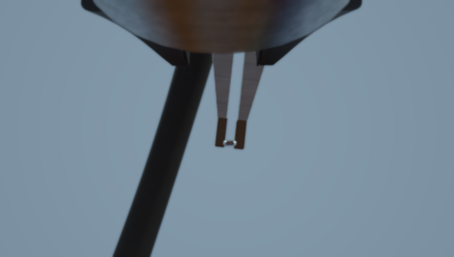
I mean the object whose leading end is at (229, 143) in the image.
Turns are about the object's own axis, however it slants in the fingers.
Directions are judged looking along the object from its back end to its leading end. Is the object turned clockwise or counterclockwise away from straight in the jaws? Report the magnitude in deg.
clockwise, 8°
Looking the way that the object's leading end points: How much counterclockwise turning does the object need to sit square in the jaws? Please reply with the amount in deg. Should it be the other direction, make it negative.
8
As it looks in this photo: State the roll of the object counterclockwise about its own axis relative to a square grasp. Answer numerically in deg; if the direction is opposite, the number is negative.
8
